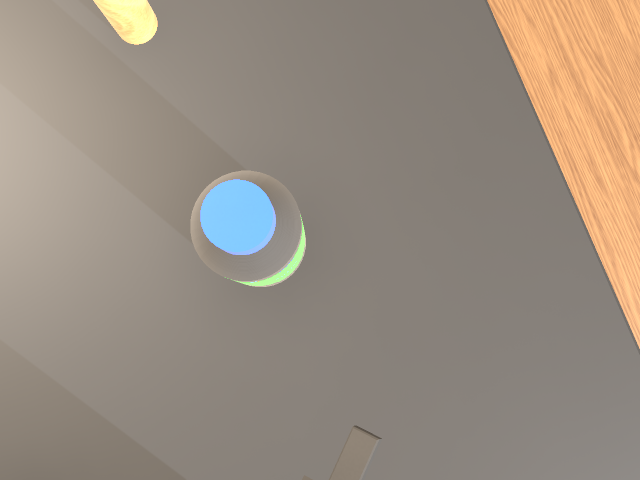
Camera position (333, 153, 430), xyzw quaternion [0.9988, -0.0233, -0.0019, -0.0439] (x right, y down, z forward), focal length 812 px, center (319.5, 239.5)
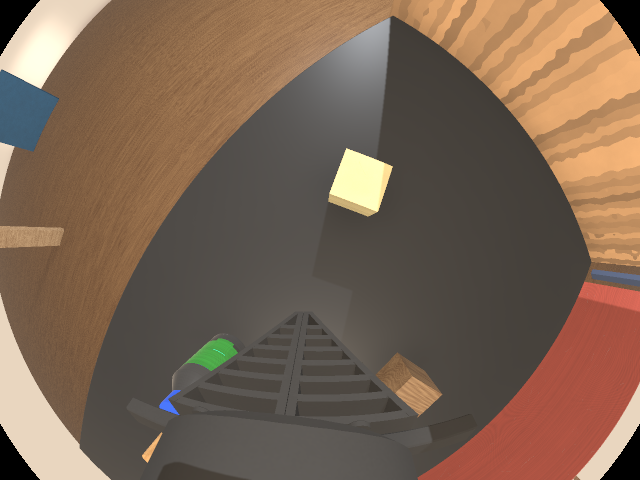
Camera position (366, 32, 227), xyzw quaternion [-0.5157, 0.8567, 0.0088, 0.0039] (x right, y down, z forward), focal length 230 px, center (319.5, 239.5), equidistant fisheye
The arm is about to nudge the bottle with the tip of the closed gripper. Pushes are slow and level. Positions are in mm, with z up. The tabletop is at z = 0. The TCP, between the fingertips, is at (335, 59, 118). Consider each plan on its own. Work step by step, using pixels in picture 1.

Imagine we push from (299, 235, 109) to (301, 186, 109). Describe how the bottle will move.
Center of mass: (252, 232)
Path: (230, 110) to (240, 231)
The push is 109 mm up, and the edge of the base is 24 mm past the center of mass.
Tipping takes table friction over about 0.2, and most tables have more.
Answer: It starts to tip over.

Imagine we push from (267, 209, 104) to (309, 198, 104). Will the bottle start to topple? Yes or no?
Center of mass: (252, 232)
Path: (156, 178) to (261, 200)
The push is 104 mm up, and the edge of the base is 24 mm past the center of mass.
Tipping takes table friction over about 0.2, and most tables have more.
Answer: Yes
